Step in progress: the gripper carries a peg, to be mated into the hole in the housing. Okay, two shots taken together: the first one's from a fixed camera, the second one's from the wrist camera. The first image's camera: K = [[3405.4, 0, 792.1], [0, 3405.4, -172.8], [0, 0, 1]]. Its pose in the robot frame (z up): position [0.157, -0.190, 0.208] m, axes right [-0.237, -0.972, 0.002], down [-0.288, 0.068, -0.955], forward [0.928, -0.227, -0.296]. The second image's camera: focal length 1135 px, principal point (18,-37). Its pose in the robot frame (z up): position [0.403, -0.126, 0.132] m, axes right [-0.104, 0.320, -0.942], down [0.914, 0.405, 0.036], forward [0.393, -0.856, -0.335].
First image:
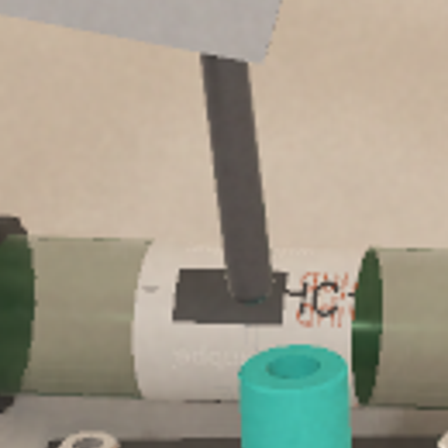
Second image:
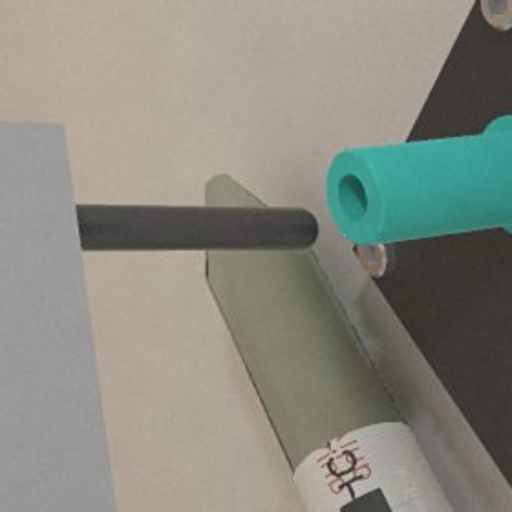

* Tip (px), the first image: (252,300)
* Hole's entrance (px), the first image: (293,366)
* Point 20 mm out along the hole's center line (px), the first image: (285,185)
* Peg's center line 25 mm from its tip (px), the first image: (228,93)
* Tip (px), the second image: (313,228)
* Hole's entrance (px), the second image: (352,197)
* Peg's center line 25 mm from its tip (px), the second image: (124,227)
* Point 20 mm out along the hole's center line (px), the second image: (199,216)
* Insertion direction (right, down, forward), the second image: [0.94, -0.04, 0.34]
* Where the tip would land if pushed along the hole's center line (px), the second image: (370,220)
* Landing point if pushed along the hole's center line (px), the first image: (255,368)
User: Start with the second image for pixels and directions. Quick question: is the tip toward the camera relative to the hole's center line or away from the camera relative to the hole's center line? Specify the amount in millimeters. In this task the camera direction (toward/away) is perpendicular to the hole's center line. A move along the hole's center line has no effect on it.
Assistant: Toward, 2.5 mm
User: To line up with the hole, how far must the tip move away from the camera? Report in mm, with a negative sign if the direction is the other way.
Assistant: 2.5
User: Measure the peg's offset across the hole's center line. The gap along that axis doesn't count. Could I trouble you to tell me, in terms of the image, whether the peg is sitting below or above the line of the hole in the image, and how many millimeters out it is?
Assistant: Below, 2.8 mm
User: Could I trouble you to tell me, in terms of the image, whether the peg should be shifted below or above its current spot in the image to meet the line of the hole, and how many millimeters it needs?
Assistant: Above, 2.8 mm
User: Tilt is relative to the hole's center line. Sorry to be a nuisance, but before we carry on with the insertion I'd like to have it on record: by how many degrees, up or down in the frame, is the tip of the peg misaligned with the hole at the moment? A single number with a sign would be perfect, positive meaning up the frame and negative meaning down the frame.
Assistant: -6°
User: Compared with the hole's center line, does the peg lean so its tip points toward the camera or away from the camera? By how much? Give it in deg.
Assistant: Away, 10 degrees
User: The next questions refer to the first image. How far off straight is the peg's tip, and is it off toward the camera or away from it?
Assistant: 11°, away from the camera
